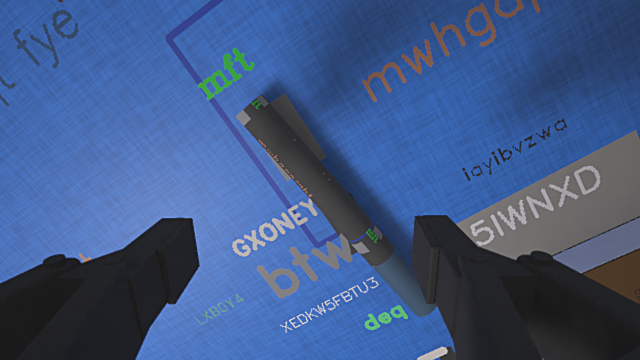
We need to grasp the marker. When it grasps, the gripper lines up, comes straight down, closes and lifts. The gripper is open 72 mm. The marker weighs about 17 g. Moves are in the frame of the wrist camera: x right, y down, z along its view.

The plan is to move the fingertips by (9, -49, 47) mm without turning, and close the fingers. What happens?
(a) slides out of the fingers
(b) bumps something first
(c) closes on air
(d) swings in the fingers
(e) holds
b

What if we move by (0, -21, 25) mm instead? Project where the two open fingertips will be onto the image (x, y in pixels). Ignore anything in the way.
(218, 180) and (396, 178)

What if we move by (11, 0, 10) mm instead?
(237, 237) and (437, 235)

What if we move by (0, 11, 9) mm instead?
(205, 267) and (406, 266)
